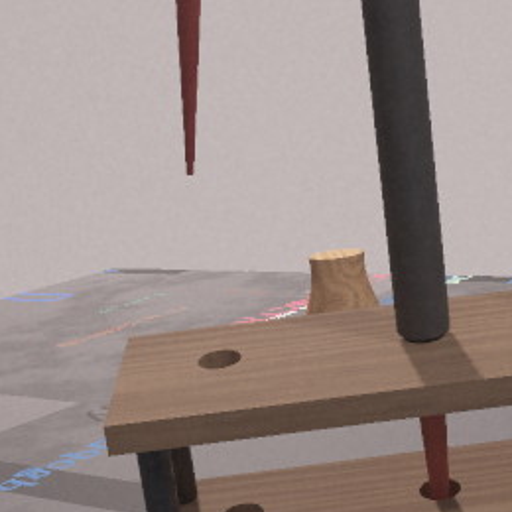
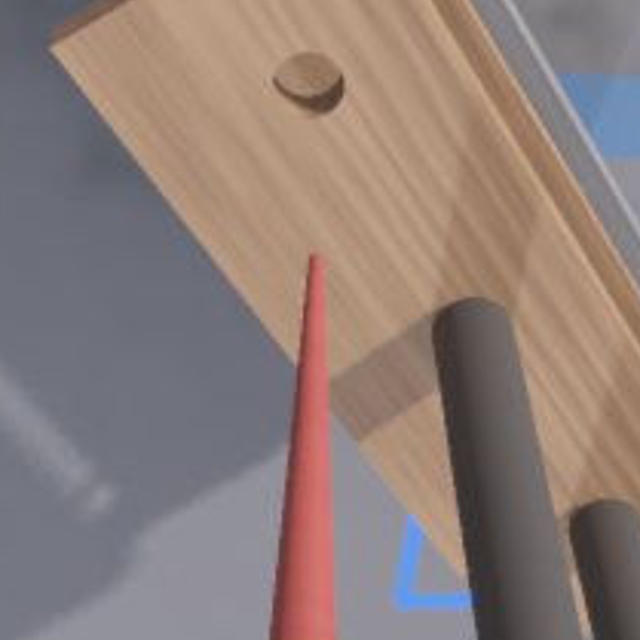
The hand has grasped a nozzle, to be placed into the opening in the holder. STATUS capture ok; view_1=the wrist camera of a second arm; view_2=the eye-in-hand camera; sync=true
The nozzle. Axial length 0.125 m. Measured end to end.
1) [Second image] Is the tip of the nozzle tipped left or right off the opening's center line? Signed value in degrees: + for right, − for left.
3
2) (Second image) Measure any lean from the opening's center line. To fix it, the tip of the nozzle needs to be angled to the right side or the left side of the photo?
It needs to be angled to the left side.
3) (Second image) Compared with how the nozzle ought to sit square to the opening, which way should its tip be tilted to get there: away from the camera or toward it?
Away from the camera
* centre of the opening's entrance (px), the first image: (219, 359)
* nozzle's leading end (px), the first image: (190, 173)
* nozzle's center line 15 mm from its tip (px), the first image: (189, 82)
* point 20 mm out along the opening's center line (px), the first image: (201, 242)
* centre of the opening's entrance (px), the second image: (308, 86)
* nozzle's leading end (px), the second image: (315, 258)
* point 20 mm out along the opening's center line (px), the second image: (314, 190)
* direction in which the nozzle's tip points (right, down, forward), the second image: [0.00, -0.72, 0.69]
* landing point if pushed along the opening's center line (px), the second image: (307, 84)
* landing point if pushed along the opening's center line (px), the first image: (218, 359)
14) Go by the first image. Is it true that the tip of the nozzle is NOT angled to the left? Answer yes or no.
no
